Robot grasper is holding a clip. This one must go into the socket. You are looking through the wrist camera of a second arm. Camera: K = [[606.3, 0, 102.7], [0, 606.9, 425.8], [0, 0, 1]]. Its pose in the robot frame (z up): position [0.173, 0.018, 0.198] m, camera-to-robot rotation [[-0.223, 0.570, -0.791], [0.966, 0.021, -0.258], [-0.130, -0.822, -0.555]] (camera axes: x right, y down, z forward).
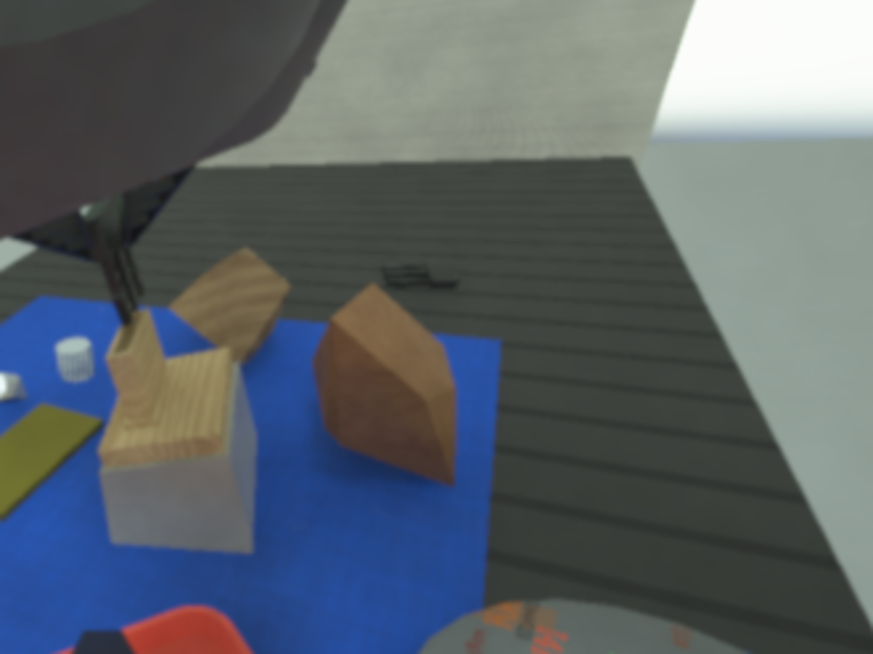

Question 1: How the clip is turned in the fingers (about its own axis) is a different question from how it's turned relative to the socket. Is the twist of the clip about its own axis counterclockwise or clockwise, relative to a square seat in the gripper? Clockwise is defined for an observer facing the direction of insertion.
clockwise

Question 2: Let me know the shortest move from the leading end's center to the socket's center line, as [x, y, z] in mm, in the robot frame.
[18.7, 0.3, 0.1]

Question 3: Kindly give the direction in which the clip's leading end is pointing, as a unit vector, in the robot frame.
[0.00, 0.21, -0.98]

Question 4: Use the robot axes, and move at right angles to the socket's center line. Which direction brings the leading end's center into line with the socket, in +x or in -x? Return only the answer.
+x

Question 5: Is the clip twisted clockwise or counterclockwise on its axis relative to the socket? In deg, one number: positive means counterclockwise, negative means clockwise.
+1

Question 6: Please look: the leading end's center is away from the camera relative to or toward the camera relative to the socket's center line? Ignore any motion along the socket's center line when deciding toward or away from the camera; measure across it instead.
away

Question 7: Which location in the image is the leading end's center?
(134, 309)

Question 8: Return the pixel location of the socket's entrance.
(128, 332)

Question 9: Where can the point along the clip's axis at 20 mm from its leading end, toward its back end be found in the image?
(119, 267)

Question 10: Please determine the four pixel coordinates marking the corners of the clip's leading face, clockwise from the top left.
(135, 296), (145, 293), (133, 324), (121, 326)

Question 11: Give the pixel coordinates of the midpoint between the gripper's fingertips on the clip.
(109, 245)

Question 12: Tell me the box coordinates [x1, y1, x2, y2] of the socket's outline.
[112, 311, 142, 354]

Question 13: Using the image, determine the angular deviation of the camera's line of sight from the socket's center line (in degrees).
68

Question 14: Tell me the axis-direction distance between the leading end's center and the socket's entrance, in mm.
2

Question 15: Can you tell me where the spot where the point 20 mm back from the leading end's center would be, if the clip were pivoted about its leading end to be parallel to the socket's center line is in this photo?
(120, 266)

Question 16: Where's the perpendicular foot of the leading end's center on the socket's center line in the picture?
(127, 328)
